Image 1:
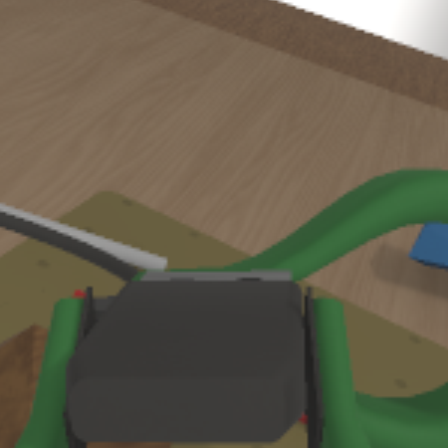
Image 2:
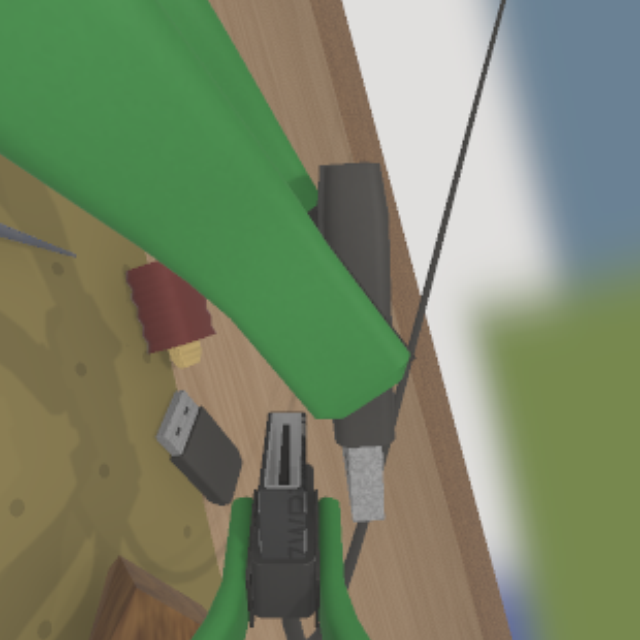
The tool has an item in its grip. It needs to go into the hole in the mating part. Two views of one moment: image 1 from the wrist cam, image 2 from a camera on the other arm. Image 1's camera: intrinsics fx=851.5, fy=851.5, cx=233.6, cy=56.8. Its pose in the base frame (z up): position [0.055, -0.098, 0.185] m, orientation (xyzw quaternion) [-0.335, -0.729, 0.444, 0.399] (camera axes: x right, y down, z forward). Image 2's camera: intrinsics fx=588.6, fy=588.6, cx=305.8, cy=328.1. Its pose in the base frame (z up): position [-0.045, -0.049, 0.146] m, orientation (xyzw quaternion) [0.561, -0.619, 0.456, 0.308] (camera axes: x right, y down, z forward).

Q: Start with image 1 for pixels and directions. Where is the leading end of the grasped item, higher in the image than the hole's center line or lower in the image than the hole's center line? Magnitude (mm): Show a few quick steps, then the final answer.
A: Tip at [218, 284], hole at [148, 362]
Gap along the axis ≈ 1.1 mm
Pushed straight in, it lands at [218, 283]
Its miss has a component of 79.1 px up in the image
Scale that way ≈ 6.4 px/mm
Offset = 79.1 / 6.4 = 12.4 mm
Answer: Higher, 12.4 mm
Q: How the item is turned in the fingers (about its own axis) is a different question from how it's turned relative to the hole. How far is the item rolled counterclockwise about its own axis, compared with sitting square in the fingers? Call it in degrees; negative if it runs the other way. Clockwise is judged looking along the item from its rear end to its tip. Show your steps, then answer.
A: Across its tip, its midline runs from [146, 285] to [291, 284]
Square in the fingers, that would run from [146, 283] to [291, 286]
So it's rolled about 2° counterclockwise
Answer: 2
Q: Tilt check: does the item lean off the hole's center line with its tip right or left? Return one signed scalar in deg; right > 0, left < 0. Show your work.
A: Tip at [218, 284]
30 mm back along its center line: [196, 351]
If it were straight, that would be at [214, 335]
The difference has a component of 17.7 px left
At about 8.14 px/mm, that's 17.7 / 8.14 = 2.2 mm
Its rear end leans asin(2.2 / 30) = 4° that way, so its tip points right
Answer: 4
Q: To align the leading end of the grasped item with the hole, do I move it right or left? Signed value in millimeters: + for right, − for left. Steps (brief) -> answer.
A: Tip at [218, 284], hole at [148, 362]
Gap along the axis ≈ 1.1 mm
Pushed straight in, it lands at [218, 283]
Its miss has a component of 70.3 px right
Scale that way ≈ 6.3 px/mm
Offset = 70.3 / 6.3 = 11.2 mm
Answer: -11.2
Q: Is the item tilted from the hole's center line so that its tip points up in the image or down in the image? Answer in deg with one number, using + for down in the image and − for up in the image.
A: -4
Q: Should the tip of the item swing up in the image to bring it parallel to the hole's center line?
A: No
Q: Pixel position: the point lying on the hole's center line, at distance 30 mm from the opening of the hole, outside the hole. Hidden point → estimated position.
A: [123, 434]
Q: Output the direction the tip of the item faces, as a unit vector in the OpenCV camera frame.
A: [0.07, -0.01, 1.00]
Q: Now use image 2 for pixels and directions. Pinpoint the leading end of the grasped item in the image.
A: [360, 478]
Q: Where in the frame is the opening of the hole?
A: [284, 446]
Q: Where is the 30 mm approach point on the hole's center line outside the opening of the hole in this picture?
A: [282, 279]
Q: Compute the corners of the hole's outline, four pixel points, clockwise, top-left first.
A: [274, 414], [298, 414], [297, 485], [267, 485]
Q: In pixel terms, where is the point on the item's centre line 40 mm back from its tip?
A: [348, 219]
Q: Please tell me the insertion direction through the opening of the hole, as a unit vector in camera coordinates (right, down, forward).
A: [0.00, 0.94, 0.35]
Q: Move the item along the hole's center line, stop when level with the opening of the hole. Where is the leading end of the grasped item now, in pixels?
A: [360, 484]
